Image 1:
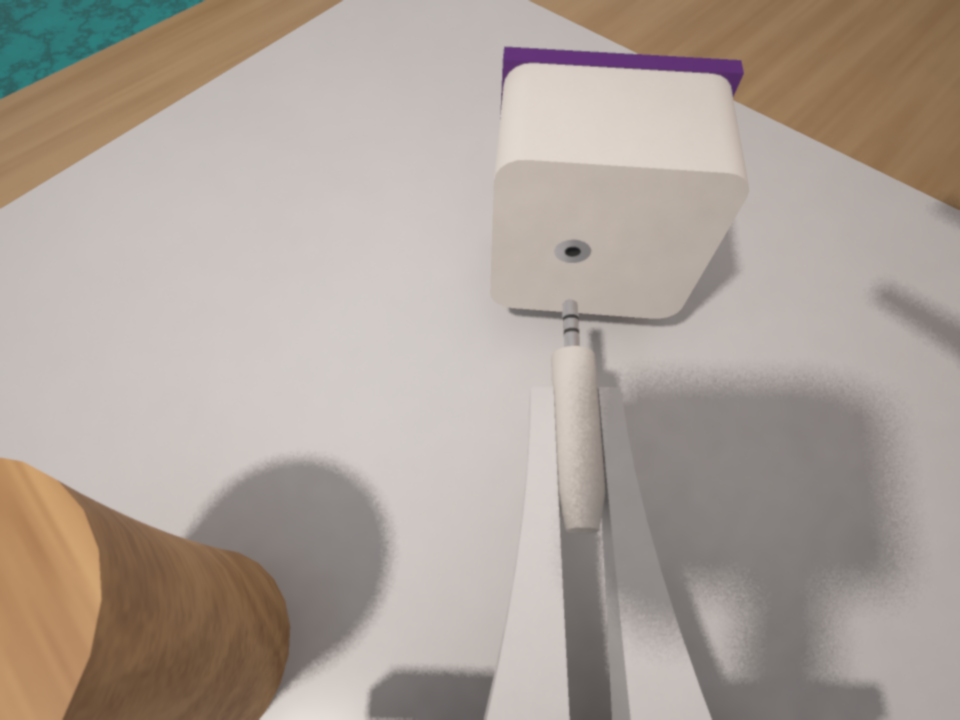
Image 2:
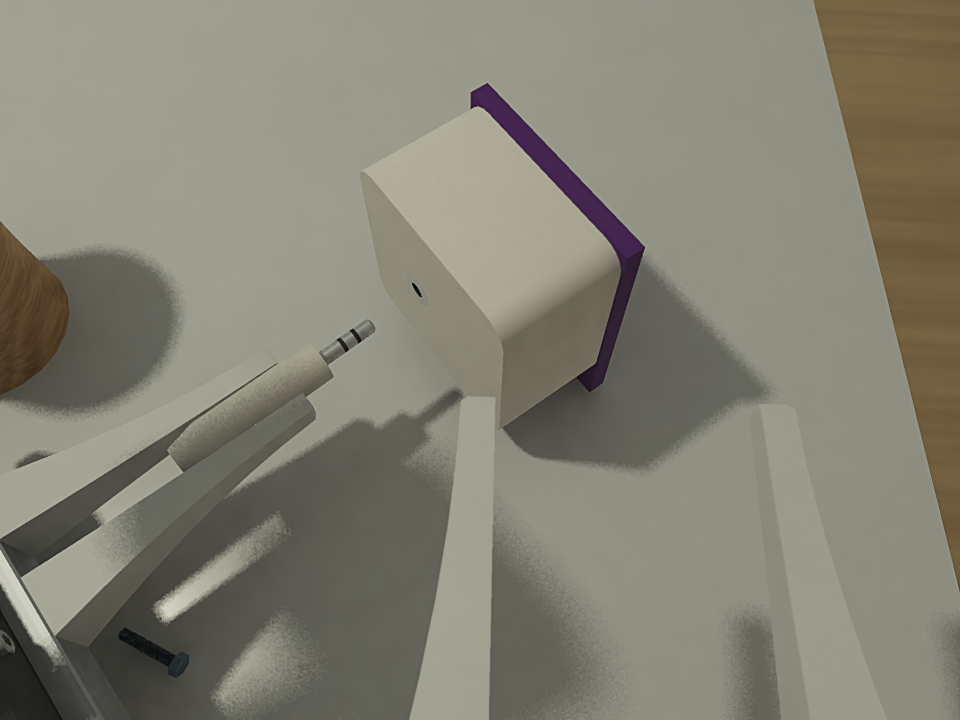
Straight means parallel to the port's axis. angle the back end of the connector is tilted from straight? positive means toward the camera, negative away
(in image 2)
+2°
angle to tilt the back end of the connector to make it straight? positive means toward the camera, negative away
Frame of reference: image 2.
-2°
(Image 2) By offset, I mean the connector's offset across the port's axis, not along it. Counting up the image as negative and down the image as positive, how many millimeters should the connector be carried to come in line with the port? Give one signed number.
-1.3 mm
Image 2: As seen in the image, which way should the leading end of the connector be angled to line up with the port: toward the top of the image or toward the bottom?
bottom
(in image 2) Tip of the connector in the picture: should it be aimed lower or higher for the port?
lower
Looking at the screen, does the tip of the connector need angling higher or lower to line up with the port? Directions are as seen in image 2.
Lower
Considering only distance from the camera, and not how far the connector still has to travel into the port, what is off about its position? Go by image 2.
It is too far from the camera
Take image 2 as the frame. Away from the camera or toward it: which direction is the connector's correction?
Toward the camera.
